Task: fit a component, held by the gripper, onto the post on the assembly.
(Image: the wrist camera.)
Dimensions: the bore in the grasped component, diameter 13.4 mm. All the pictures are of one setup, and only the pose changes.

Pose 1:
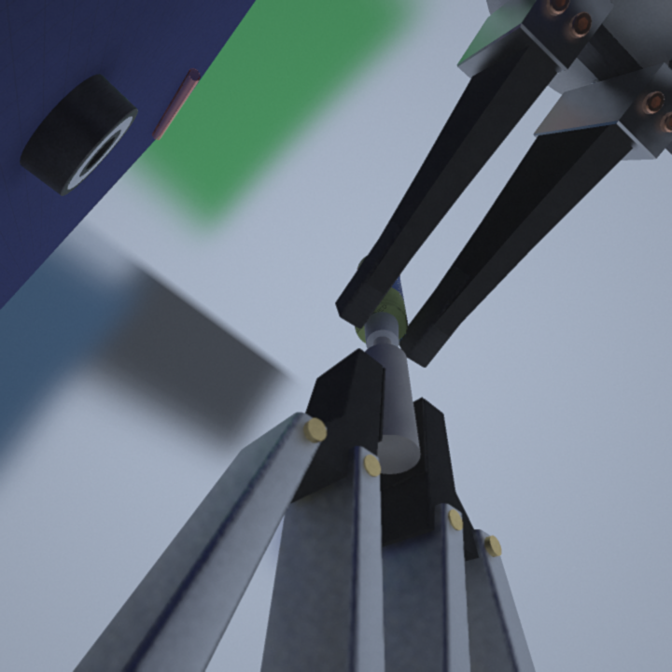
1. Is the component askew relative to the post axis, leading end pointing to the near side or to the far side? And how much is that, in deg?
near side, 3 degrees
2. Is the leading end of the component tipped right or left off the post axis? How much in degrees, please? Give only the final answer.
0 degrees
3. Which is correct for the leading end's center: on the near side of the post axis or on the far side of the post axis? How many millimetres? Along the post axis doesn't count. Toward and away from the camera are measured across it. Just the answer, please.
0.0 mm

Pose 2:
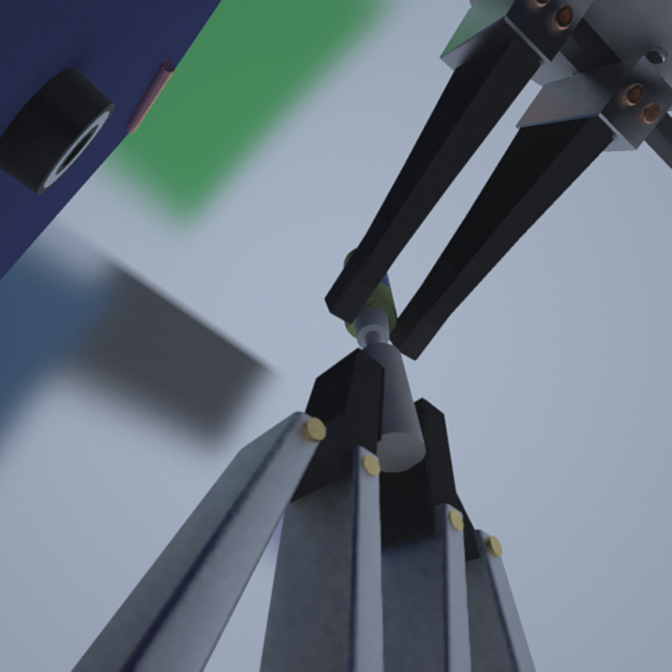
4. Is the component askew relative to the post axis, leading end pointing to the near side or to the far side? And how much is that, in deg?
near side, 1 degree
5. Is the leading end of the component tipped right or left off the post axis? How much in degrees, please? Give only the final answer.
left, 2 degrees
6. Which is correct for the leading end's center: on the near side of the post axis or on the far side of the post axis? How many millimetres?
far side, 1.2 mm

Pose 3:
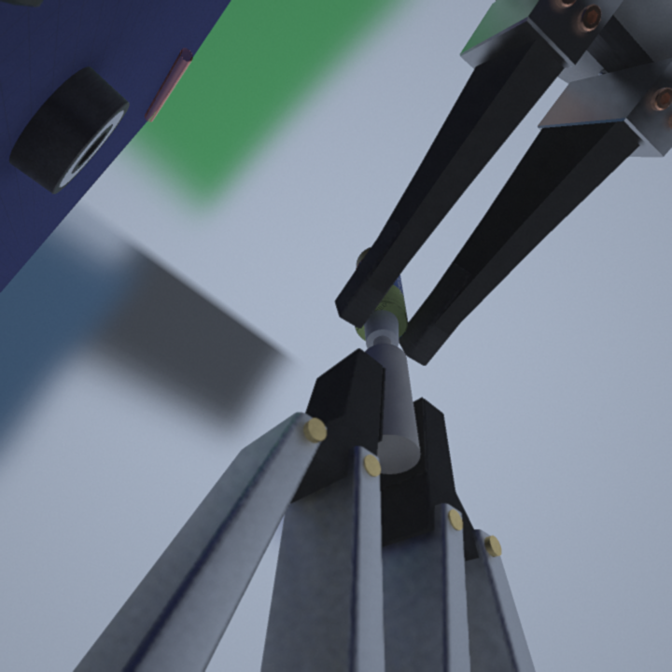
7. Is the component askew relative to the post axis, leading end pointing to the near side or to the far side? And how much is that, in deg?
0 degrees
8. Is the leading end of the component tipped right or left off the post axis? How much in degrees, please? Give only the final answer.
0 degrees
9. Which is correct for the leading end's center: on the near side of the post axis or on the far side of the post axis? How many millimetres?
0.0 mm

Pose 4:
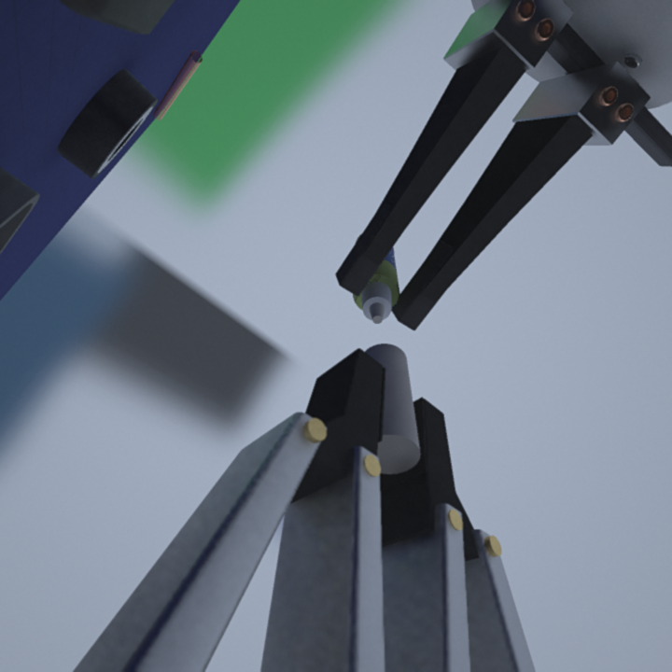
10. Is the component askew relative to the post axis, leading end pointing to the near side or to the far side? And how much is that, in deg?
0 degrees
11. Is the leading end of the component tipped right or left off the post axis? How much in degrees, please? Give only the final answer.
0 degrees
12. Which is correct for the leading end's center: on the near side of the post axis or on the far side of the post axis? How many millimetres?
near side, 1.1 mm

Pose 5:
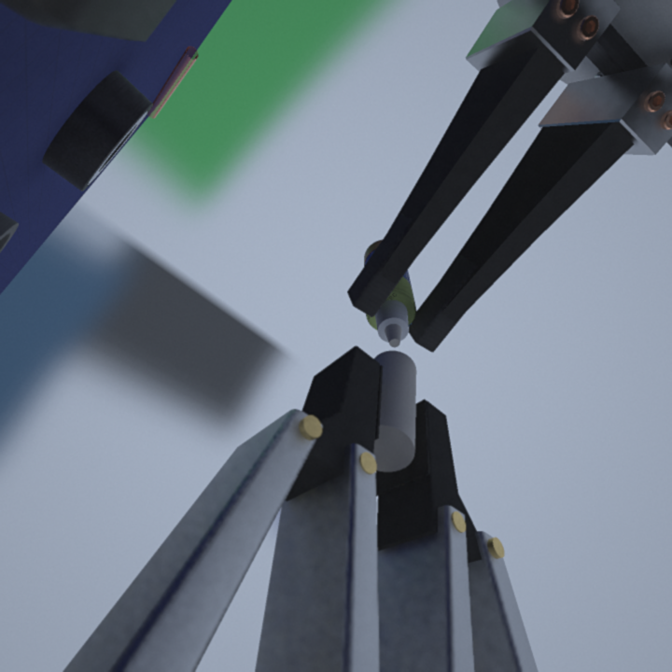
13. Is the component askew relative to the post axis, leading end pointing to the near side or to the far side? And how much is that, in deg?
far side, 9 degrees
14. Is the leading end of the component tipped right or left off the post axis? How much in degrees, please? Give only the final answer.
right, 7 degrees
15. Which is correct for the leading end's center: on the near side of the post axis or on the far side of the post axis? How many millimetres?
far side, 1.2 mm

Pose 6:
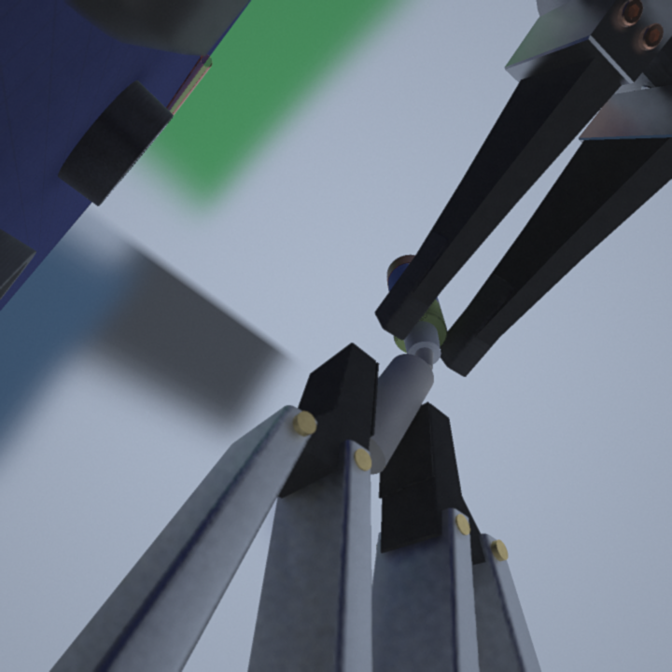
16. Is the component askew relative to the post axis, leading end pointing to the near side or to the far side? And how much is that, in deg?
far side, 9 degrees
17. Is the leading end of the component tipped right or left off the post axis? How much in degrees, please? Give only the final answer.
right, 26 degrees
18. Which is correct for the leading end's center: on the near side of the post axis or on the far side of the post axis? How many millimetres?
near side, 2.2 mm

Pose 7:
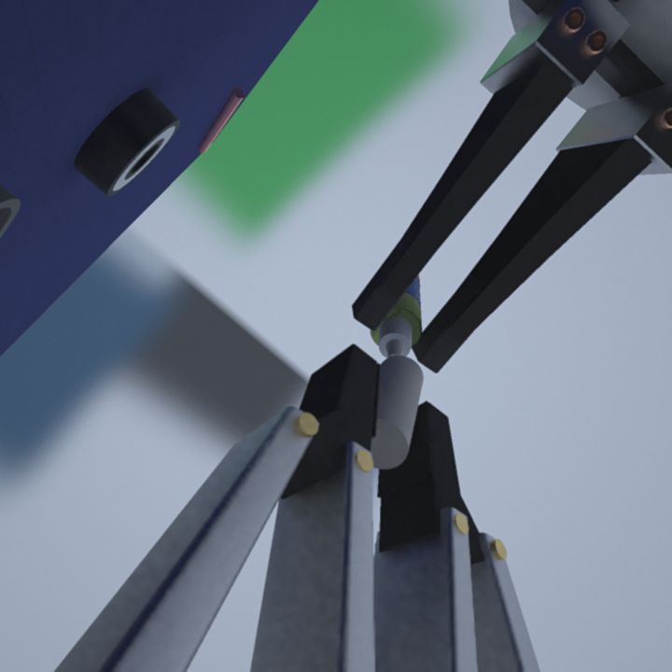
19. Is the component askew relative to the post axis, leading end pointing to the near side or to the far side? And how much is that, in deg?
far side, 7 degrees
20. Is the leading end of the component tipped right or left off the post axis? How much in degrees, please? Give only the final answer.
right, 8 degrees
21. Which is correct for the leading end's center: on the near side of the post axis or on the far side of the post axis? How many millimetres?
far side, 2.9 mm

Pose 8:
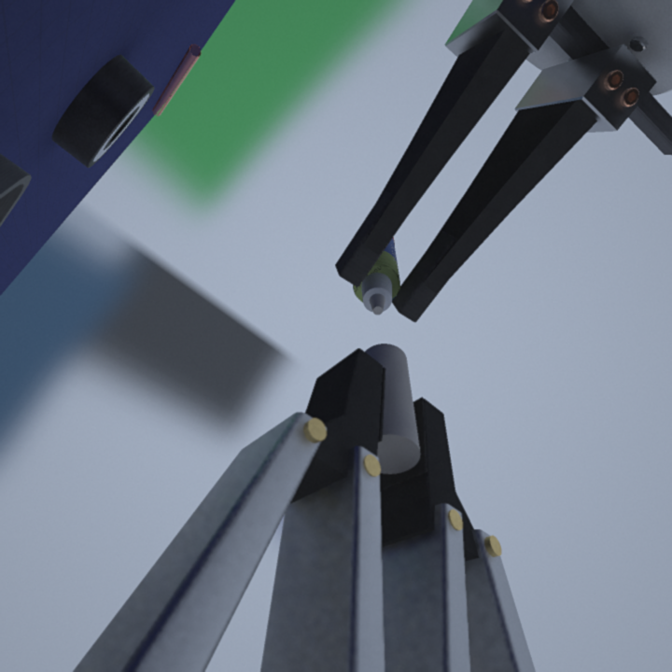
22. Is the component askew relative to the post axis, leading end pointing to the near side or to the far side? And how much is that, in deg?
0 degrees
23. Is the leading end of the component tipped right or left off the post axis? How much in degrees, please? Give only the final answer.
0 degrees
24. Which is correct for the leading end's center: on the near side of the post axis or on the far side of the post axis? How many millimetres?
far side, 3.1 mm
